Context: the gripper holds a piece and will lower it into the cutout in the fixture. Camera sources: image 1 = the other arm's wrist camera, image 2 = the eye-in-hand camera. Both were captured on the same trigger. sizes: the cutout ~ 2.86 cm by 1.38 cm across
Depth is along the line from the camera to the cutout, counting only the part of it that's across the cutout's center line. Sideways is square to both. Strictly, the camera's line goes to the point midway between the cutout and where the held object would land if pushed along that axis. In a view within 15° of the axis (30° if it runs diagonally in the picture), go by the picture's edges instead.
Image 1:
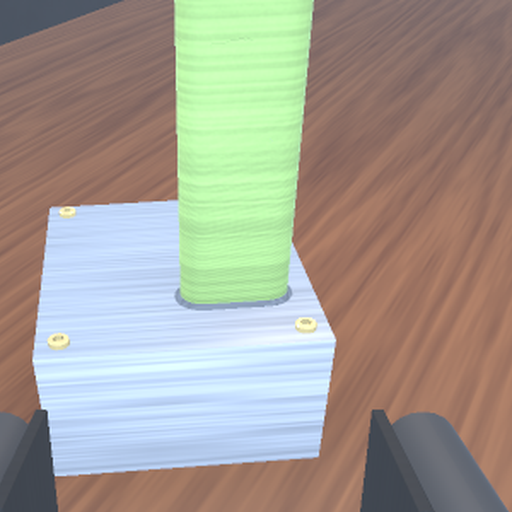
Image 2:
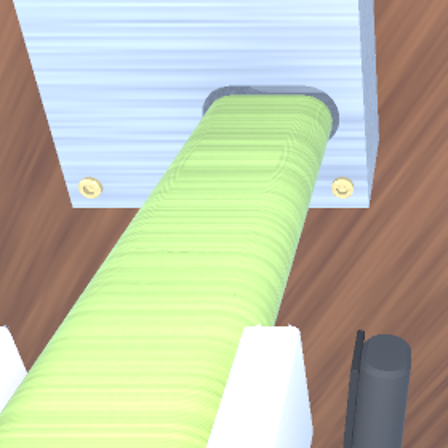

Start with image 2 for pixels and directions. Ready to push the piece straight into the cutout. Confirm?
Yes. It's lined up and straight, so push it straight in.
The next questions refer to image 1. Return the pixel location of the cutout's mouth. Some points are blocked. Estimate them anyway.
(233, 293)
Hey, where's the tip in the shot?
(233, 290)
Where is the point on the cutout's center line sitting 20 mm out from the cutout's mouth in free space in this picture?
(236, 215)
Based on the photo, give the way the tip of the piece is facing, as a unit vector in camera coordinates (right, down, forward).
[0.03, 0.76, 0.65]
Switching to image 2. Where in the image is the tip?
(270, 120)
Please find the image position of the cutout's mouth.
(271, 116)
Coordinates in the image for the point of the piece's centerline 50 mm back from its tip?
(203, 258)
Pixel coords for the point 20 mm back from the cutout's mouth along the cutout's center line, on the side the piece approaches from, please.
(250, 160)
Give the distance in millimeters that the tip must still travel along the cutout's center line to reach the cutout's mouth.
1.1 mm
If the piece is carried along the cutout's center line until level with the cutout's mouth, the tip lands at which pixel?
(271, 118)
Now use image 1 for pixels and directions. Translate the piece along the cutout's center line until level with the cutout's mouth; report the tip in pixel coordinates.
(233, 294)
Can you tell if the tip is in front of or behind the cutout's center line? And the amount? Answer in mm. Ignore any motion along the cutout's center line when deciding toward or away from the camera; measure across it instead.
In front, 0.3 mm
